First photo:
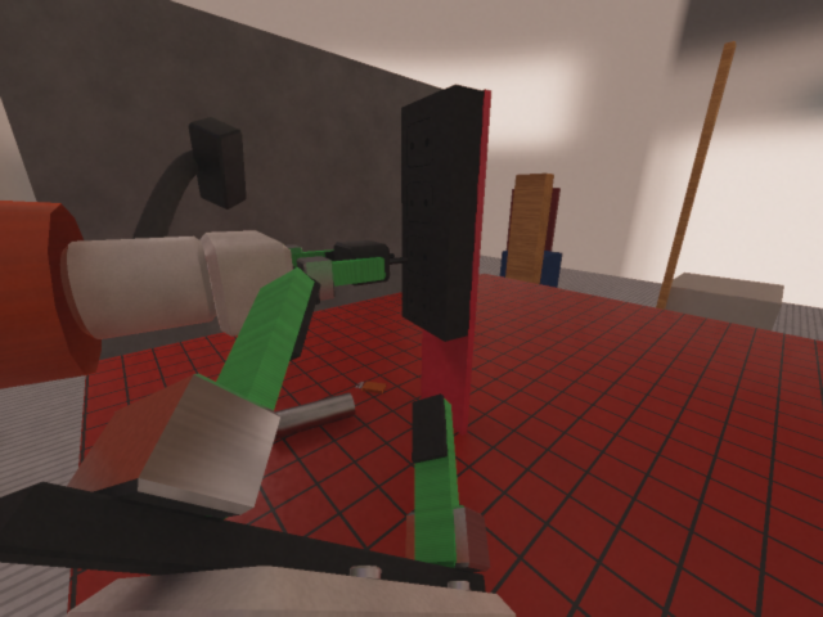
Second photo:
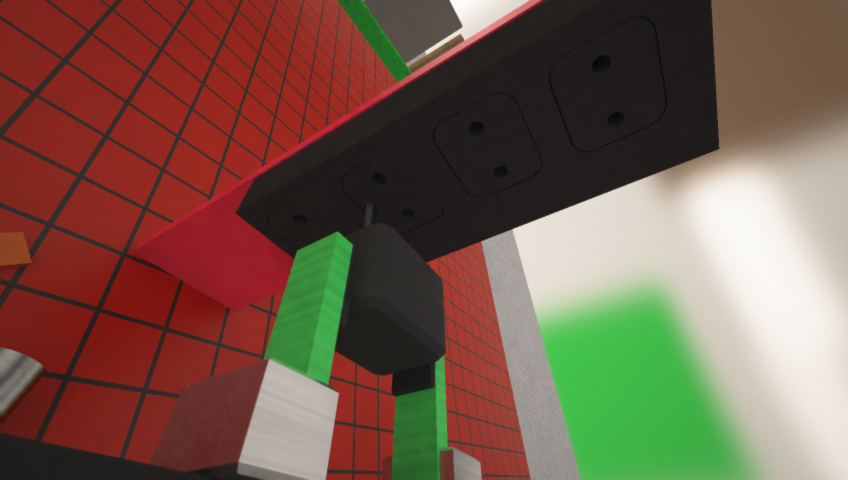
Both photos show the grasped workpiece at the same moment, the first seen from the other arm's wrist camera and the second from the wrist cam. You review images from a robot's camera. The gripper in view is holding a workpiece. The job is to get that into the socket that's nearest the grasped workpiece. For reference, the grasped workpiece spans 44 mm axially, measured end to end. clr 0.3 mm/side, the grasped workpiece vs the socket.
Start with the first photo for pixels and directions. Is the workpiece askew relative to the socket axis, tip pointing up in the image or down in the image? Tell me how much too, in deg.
0°
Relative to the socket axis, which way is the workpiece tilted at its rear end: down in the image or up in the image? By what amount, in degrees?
0°
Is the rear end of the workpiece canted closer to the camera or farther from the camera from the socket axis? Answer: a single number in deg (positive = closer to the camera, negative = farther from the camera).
2
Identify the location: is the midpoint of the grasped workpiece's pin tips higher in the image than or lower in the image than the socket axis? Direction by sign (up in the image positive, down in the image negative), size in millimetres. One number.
0
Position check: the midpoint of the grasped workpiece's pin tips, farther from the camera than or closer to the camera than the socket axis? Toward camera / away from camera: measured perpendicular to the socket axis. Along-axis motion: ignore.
Farther
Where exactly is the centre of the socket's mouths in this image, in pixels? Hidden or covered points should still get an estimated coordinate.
(418, 255)
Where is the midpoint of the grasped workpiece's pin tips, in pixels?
(399, 257)
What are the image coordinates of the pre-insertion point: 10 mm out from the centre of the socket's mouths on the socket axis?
(406, 256)
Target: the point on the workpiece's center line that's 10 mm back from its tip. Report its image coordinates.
(388, 259)
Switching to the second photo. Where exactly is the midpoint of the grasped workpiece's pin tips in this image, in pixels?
(388, 225)
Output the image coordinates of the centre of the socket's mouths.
(394, 197)
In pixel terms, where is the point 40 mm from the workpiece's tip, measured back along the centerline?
(378, 331)
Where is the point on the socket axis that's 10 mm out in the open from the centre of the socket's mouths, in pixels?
(392, 215)
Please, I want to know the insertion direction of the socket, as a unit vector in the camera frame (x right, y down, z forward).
[0.01, -0.71, 0.70]
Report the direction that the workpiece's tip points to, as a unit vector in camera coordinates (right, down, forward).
[0.00, -0.73, 0.68]
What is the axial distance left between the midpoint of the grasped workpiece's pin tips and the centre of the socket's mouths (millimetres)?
15 mm
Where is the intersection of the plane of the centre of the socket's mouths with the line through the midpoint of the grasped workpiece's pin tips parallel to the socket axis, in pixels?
(391, 196)
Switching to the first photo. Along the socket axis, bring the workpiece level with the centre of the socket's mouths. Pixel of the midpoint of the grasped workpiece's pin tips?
(417, 256)
